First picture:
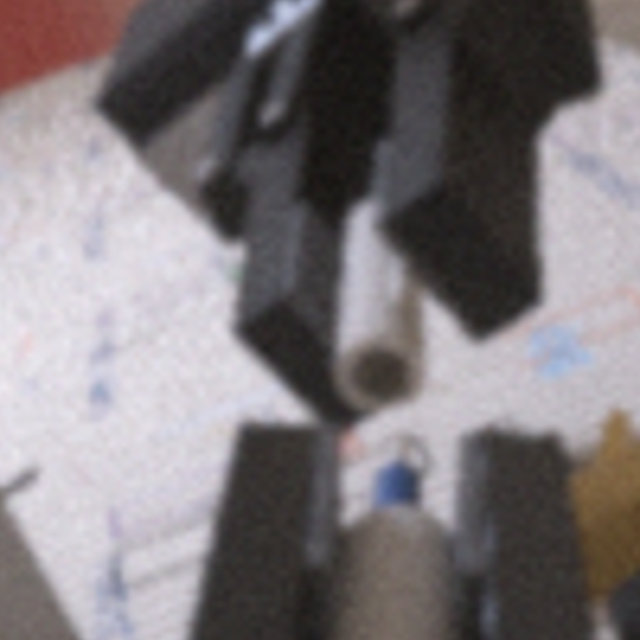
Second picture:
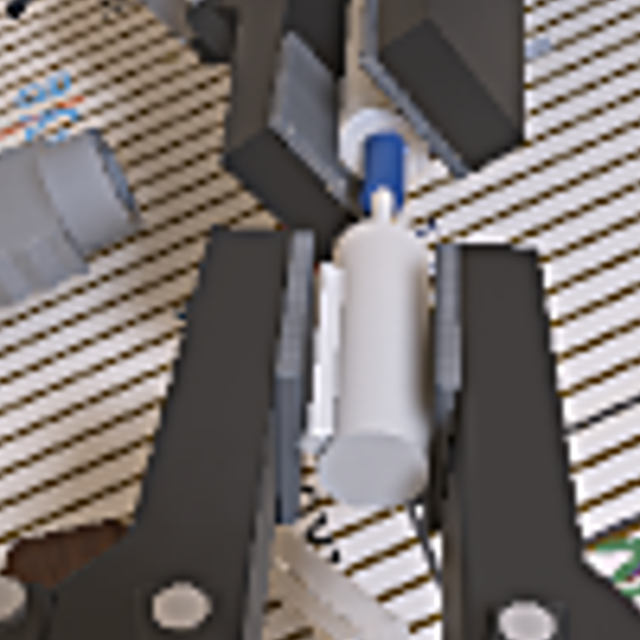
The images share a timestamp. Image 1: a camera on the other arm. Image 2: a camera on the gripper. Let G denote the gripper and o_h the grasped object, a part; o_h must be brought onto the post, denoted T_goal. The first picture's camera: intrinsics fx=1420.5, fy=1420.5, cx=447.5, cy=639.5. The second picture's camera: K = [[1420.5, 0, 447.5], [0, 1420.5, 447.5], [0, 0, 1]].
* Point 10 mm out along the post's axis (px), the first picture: (401, 396)
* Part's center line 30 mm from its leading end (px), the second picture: (375, 420)
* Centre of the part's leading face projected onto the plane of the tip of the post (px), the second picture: (383, 210)
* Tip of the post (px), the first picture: (399, 440)
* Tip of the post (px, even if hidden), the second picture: (380, 235)
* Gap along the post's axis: 10.1 mm
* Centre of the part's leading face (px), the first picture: (381, 376)
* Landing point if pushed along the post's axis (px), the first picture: (379, 420)
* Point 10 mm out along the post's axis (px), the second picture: (378, 282)
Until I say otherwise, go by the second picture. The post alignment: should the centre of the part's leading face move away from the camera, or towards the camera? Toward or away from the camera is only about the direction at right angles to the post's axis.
Away
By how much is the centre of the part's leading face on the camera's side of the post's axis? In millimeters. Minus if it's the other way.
4.1
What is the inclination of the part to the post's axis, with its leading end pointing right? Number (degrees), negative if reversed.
-0.2
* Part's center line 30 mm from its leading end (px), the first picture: (386, 260)
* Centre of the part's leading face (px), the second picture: (381, 256)
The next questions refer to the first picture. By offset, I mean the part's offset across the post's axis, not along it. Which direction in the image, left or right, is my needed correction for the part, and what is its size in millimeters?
Right, 2.8 mm
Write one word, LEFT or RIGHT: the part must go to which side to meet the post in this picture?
RIGHT
